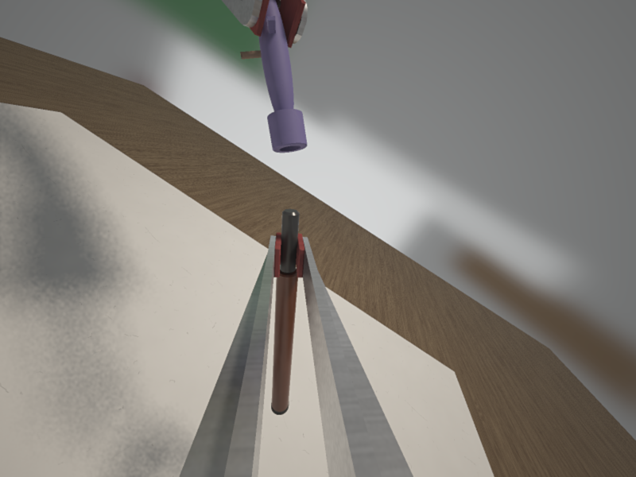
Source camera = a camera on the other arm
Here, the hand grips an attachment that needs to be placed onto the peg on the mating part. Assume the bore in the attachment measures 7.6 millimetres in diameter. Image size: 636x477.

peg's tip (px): (291, 210)
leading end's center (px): (290, 148)
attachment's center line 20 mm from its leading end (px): (280, 87)
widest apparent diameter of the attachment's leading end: 35 px
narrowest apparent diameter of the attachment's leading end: 8 px
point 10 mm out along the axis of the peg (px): (292, 186)
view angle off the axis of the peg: 73°
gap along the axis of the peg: 24.1 mm
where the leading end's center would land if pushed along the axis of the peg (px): (286, 214)
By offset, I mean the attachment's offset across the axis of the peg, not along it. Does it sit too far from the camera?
No.
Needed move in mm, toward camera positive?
-5.4 mm
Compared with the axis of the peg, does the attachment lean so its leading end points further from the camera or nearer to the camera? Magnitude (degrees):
16° nearer
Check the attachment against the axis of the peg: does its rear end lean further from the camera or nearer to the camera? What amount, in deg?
16° further
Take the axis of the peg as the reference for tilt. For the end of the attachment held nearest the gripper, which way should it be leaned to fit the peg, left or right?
right
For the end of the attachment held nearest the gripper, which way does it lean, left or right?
left
